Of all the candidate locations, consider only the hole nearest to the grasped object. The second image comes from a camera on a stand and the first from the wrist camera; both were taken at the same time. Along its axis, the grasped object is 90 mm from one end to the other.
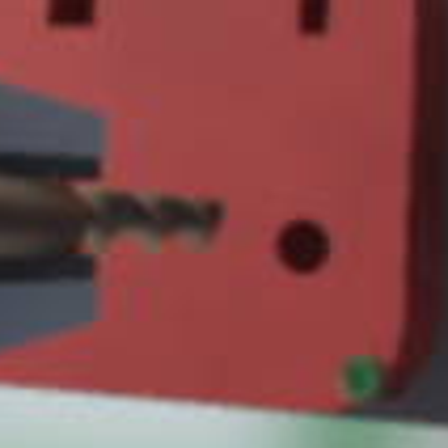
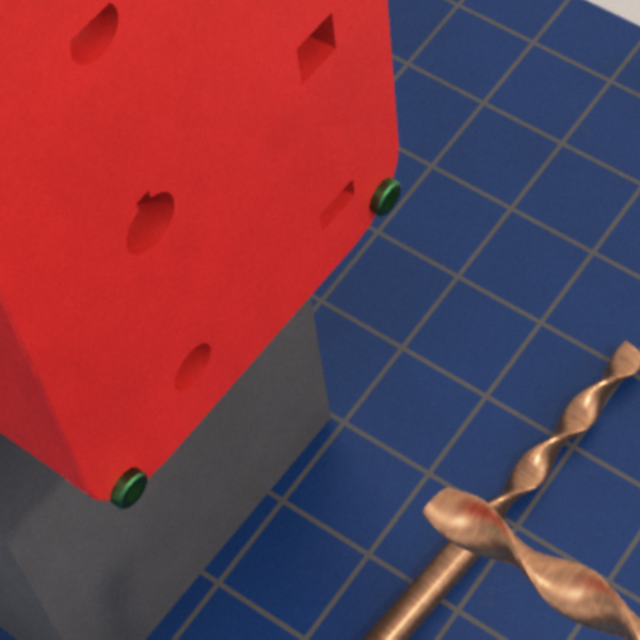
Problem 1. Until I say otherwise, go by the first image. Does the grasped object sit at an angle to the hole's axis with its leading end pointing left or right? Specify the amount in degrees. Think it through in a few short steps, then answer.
Leading end at (205, 225)
50 mm back along its center line: (55, 218)
If it were straight, that would be at (55, 218)
The difference has a component of 0.0 px right
At about 9.92 px/mm, that's 0.0 / 9.92 = 0.0 mm
Its rear end leans asin(0.0 / 50) = 0° that way
So: 0°

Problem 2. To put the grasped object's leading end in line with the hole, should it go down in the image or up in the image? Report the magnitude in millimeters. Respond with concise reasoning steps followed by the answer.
Leading end at (205, 225), hole at (302, 246)
Gap along the axis ≈ 40.3 mm
Pushed straight in, it lands at (288, 229)
Its miss has a component of 17.4 px up in the image
Scale that way ≈ 7.33 px/mm
Offset = 17.4 / 7.33 = 2.4 mm
So: down, 2.4 mm

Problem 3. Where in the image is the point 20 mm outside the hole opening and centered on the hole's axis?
(265, 246)

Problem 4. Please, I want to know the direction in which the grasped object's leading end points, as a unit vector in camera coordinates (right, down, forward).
[0.34, 0.13, 0.93]

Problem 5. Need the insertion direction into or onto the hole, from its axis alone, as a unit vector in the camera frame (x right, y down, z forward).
[0.34, 0.13, 0.93]

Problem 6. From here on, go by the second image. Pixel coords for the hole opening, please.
(192, 367)

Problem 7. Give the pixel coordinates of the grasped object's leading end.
(436, 500)

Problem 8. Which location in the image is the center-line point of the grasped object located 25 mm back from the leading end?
(596, 604)

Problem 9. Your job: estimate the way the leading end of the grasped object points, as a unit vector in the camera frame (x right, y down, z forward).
[-0.81, -0.49, 0.33]

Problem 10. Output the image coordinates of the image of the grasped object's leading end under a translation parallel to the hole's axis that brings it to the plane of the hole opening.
(201, 348)

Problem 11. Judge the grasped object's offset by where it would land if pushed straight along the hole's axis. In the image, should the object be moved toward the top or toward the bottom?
Bottom

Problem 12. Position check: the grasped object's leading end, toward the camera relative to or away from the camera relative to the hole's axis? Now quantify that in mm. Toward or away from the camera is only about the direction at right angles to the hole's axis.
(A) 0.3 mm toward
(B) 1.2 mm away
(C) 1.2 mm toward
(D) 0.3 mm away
C

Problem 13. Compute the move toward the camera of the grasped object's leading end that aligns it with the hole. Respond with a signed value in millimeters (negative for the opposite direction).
-1.2
